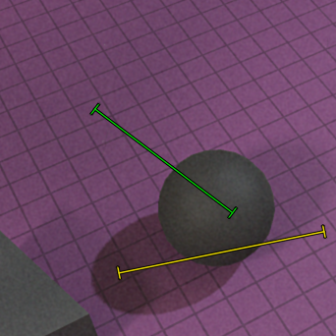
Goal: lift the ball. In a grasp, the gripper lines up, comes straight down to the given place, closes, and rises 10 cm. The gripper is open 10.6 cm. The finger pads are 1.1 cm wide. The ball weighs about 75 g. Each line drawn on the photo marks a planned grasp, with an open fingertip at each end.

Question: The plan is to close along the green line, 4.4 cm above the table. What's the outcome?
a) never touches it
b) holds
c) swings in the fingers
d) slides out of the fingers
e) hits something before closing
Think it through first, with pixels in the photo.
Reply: Open fingertips: [95, 109] and [232, 212]
Way in: a finger hits the ball at [236, 193].
Answer: e
